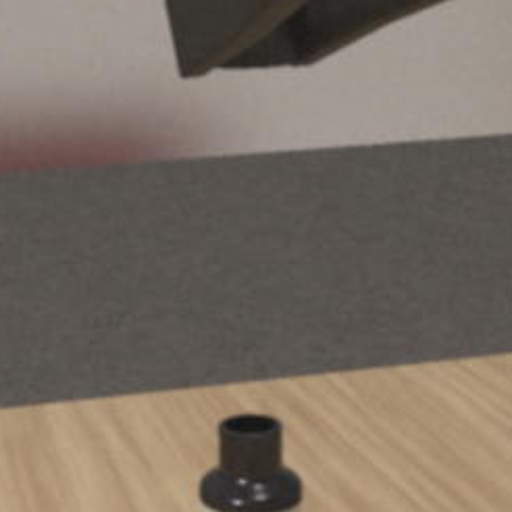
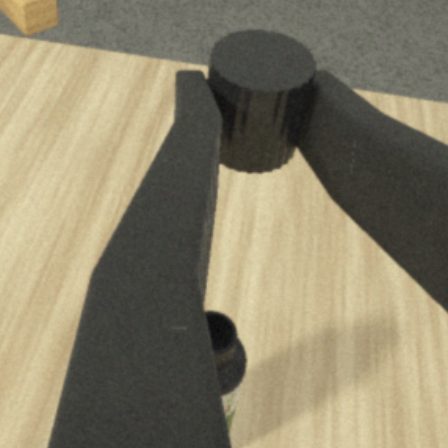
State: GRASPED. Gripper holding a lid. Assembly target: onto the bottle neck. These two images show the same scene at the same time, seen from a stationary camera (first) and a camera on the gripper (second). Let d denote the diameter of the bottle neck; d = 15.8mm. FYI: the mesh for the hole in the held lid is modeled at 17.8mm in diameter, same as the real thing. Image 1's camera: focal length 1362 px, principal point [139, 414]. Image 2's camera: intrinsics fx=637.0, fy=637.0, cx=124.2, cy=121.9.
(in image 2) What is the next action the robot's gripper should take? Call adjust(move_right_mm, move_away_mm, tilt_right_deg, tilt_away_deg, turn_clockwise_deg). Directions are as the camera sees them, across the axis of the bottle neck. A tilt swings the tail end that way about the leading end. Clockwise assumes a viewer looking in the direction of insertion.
adjust(-0.2, 0.6, 0, 0, 0)
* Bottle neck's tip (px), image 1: [250, 424]
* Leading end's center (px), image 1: [247, 63]
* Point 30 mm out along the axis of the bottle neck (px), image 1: [248, 306]
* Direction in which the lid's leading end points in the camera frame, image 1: [0.04, 0.94, 0.35]
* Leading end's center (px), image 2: [248, 139]
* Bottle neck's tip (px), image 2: [213, 331]
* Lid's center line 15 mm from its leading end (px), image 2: [257, 89]
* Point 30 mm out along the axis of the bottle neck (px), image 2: [222, 277]
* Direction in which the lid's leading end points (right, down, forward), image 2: [0.00, 0.74, 0.67]
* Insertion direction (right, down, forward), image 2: [0.00, 0.74, 0.67]
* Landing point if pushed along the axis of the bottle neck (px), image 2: [213, 333]
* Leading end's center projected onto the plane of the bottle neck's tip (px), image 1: [251, 425]
